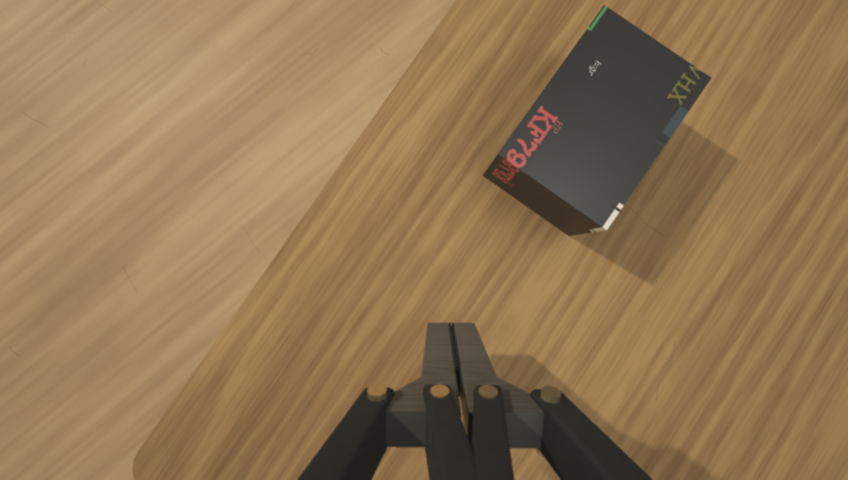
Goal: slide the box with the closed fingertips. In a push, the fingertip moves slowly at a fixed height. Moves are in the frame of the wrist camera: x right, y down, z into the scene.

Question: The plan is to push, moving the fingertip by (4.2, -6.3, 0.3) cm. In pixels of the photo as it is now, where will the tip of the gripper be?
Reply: (563, 161)

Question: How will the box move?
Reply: It slides along with almost no turn.

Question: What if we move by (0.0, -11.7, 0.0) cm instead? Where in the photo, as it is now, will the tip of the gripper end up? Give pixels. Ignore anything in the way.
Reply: (450, 8)
